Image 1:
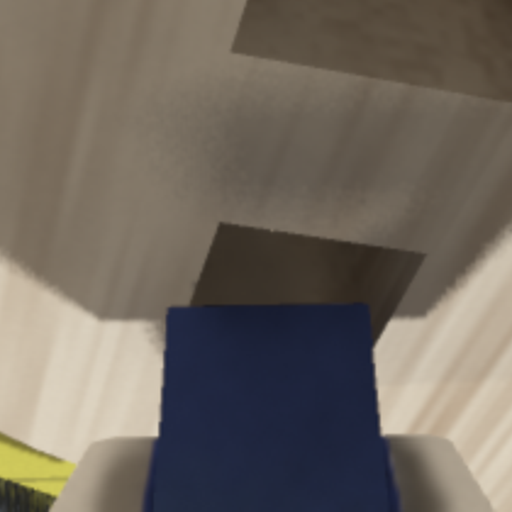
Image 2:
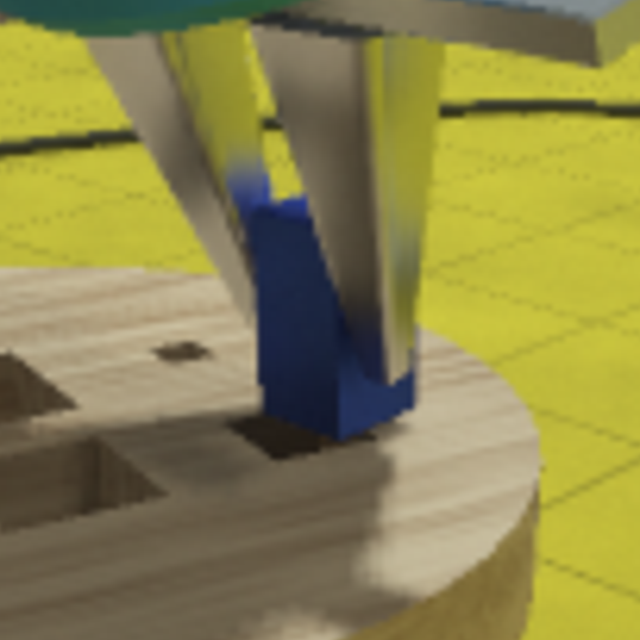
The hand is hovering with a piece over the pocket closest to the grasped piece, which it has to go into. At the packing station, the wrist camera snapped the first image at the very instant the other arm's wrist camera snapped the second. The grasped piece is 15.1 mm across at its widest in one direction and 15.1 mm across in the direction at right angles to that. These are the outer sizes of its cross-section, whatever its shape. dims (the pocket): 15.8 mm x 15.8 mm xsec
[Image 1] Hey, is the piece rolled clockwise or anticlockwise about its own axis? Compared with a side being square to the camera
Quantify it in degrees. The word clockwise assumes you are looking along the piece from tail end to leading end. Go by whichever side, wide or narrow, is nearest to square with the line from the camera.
0°

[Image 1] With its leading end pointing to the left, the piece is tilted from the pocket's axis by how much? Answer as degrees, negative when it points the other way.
1

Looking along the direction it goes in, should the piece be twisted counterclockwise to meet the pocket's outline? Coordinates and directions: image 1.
No.

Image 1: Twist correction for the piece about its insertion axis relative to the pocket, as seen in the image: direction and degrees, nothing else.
clockwise 15°

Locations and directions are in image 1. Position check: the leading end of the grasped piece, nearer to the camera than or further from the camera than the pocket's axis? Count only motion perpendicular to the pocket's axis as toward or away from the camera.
further

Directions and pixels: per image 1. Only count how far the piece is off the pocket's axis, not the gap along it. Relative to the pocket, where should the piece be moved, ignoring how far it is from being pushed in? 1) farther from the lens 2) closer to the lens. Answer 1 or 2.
2

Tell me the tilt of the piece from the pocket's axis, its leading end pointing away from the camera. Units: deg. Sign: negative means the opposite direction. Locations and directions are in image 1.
2

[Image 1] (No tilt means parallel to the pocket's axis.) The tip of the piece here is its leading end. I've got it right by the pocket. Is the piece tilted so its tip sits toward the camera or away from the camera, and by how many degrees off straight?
Tip away from the camera, 2°

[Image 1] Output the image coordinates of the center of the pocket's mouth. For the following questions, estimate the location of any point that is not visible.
(296, 299)

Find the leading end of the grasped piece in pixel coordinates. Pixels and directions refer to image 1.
(268, 358)

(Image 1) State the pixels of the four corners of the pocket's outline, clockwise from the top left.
(219, 221), (427, 253), (363, 366), (175, 341)

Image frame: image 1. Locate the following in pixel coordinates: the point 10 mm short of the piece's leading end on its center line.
(270, 484)

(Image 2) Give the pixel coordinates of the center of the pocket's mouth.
(299, 430)

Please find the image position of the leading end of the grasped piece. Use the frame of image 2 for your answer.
(338, 412)

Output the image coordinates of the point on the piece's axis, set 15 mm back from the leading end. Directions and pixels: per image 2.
(335, 308)

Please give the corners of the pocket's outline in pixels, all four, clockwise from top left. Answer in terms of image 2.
(220, 422), (320, 401), (379, 438), (276, 461)

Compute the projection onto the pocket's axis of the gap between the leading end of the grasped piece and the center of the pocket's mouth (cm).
0.18 cm

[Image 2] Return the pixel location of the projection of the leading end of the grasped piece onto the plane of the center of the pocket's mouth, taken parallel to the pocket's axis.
(338, 424)

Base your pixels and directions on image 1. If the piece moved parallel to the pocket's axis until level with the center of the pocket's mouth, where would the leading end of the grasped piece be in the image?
(268, 337)
